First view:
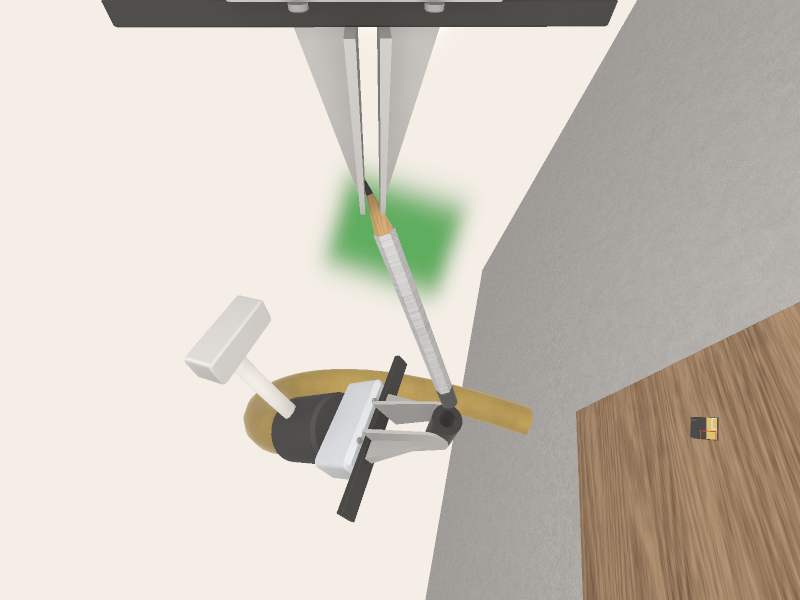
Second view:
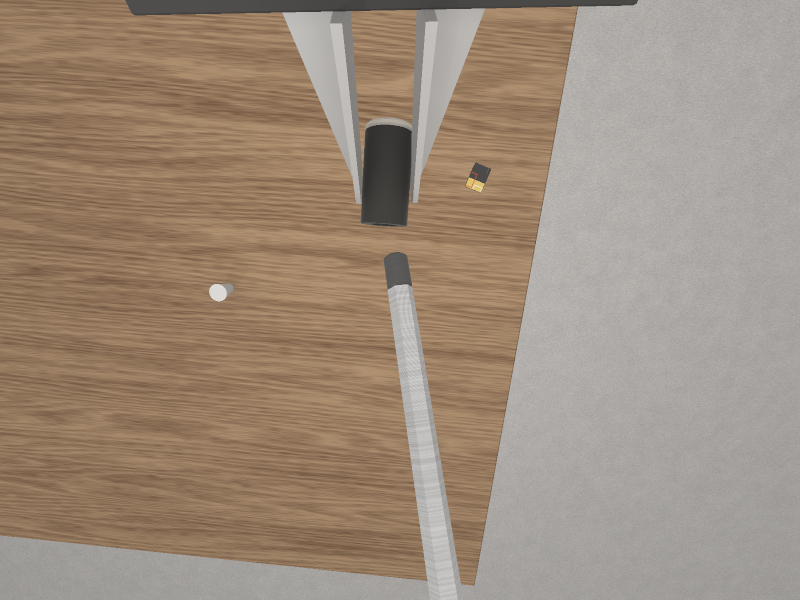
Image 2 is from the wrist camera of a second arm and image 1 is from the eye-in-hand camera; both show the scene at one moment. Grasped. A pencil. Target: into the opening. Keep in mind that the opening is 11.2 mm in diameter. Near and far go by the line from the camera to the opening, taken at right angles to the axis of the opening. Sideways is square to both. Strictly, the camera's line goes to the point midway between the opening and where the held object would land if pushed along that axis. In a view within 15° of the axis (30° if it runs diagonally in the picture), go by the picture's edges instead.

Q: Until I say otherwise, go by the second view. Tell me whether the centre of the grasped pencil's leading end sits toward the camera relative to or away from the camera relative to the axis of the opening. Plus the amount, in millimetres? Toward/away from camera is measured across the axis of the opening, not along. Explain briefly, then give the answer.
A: The second view: leading end at (395, 256), opening at (383, 224)
The first view: leading end at (449, 402), opening at (447, 418)
Let g be the gap along the axis, d the offset away from the second view's camera, and s the offset to the right in the second view
s ≈ 5.7 mm
In the second view it looks 12.9 mm out along the axis: 1.0 g + 0.07 d = 12.9
In the first view it looks -3.4 mm across the axis (right is positive): 0.97 d - 0.26 s = -3.4
Solving: g = 13.0 mm, d = -2.0 mm
Answer: 2.0 mm toward
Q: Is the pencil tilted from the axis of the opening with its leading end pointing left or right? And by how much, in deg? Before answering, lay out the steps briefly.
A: Leading end at (395, 256)
50 mm back along its center line: (413, 375)
If it were straight, that would be at (387, 369)
The difference has a component of 22.5 px right
At about 2.44 px/mm, that's 22.5 / 2.44 = 9.2 mm
Its tail end leans asin(9.2 / 50) = 11° that way, so its leading end points left
Answer: 11° left
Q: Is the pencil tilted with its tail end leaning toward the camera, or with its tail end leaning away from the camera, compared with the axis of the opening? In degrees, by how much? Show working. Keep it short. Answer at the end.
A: If it were straight, the pencil would be seen about 91° from end-on
It's seen about 65° from end-on
Its tail end leans 91 - 65 = 26° toward the camera, so its leading end points away from the camera
Answer: 26° toward
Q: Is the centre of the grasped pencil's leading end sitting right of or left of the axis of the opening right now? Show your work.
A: Leading end at (395, 256), opening at (383, 224)
Gap along the axis ≈ 13.1 mm
Pushed straight in, it lands at (397, 225)
Its miss has a component of 13.4 px right
Scale that way ≈ 2.36 px/mm
Offset = 13.4 / 2.36 = 5.7 mm
Answer: right
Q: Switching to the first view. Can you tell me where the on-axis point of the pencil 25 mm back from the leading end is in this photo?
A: (439, 376)
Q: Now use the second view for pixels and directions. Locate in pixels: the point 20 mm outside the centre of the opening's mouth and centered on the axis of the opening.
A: (381, 271)
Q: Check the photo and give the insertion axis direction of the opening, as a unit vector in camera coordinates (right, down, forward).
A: [0.06, -0.99, -0.13]
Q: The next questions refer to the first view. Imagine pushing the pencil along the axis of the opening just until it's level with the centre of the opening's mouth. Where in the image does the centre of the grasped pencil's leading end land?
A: (446, 409)
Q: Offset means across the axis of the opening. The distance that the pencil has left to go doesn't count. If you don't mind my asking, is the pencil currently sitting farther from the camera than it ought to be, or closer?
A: farther
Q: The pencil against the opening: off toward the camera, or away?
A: away
